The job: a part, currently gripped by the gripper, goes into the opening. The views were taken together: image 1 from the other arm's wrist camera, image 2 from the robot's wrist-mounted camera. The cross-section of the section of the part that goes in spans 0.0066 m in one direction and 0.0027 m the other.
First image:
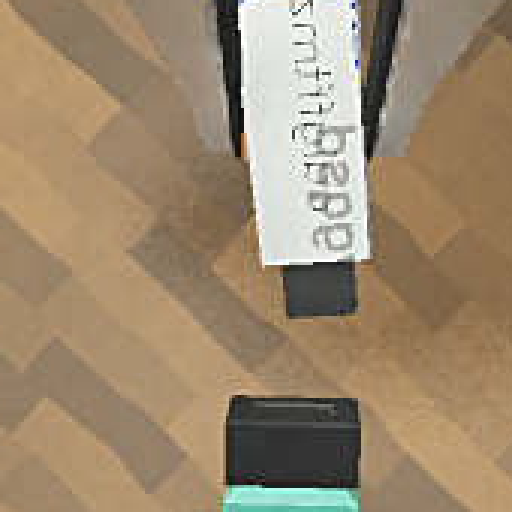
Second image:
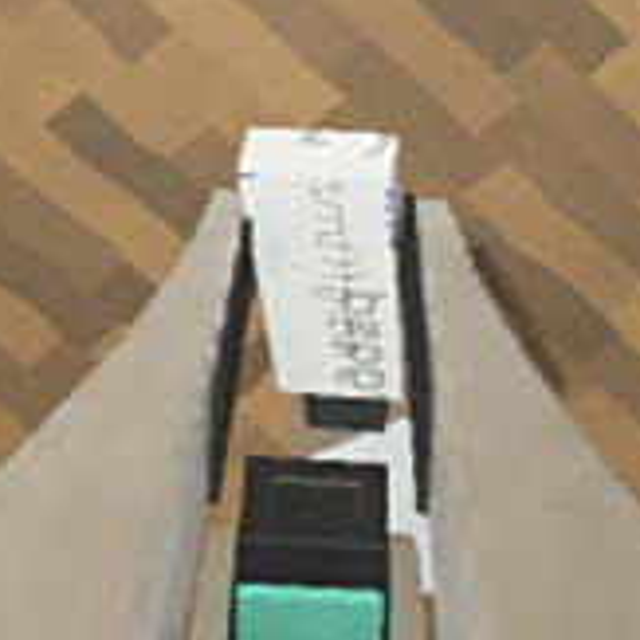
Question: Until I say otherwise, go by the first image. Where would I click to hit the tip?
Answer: [322, 313]
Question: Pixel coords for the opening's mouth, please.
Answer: [293, 408]
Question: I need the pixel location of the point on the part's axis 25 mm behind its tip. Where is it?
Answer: [299, 46]
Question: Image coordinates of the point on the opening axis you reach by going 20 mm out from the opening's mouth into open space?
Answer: [299, 199]
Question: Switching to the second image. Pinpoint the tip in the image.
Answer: [348, 417]
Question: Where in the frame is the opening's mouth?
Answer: [315, 498]
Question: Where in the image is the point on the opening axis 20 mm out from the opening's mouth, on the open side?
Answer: [322, 339]
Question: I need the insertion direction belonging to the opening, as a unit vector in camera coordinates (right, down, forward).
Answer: [-0.03, 0.83, 0.56]
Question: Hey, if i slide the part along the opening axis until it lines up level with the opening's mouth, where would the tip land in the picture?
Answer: [344, 486]
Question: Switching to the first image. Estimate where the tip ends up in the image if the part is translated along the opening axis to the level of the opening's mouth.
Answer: [319, 404]
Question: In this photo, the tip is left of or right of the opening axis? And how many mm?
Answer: Right, 2.5 mm
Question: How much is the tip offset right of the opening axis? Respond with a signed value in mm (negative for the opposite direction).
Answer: 2.5
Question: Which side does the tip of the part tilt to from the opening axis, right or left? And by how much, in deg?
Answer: Right, 6.5 degrees
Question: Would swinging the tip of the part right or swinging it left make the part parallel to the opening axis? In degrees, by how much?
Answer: Left, 6.5 degrees
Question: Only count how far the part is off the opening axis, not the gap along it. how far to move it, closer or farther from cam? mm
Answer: closer, 1.4 mm
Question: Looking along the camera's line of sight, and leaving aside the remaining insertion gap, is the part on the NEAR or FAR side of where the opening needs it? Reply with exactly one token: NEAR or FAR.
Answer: FAR
